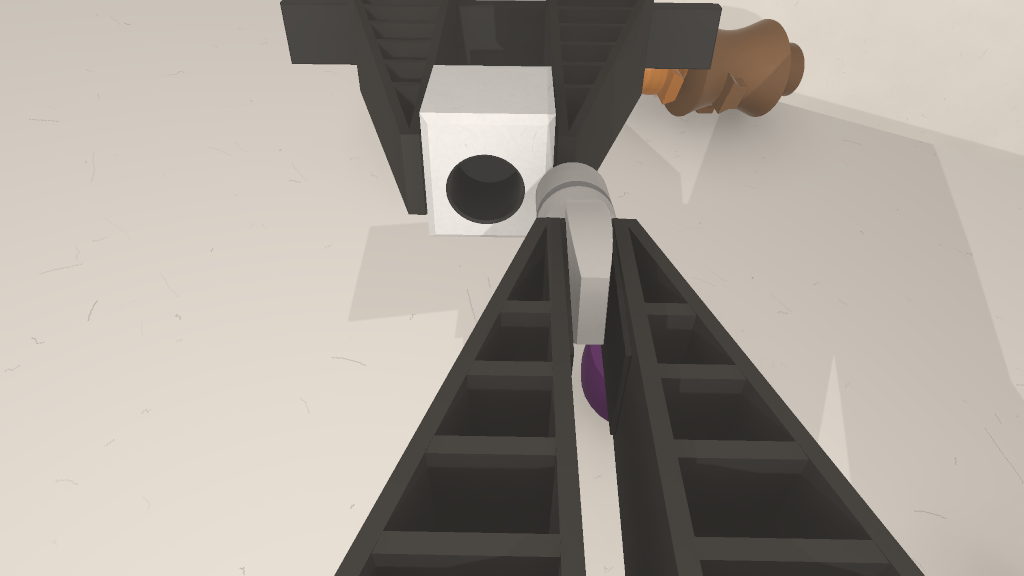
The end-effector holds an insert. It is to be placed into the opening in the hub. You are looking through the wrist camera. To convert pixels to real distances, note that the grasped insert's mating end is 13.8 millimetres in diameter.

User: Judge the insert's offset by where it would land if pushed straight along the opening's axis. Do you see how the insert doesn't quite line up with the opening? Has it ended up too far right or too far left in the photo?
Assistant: It's ended up too far right.
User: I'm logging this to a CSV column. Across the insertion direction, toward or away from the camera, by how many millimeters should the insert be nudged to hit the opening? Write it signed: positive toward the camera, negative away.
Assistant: 0.8
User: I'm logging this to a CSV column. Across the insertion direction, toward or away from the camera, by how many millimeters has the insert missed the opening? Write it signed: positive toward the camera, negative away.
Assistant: -0.8
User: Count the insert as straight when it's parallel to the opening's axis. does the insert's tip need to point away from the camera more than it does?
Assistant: no
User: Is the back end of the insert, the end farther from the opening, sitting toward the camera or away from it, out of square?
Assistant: Toward the camera
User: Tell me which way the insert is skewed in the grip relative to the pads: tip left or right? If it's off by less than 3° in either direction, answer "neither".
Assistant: neither
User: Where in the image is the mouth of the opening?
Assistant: (485, 190)
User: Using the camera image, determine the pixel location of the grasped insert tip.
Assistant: (571, 195)
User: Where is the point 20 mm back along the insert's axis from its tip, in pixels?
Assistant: (579, 241)
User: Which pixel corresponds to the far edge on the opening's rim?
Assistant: (487, 221)
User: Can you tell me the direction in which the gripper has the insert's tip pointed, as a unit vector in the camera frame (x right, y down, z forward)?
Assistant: [0.01, -0.50, 0.87]
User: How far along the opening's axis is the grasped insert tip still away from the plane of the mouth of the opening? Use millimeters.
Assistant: 1.1 mm
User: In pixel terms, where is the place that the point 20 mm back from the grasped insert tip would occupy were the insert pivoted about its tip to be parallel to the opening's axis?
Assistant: (577, 255)
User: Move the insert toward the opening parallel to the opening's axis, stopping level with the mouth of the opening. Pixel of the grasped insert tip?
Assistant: (570, 192)
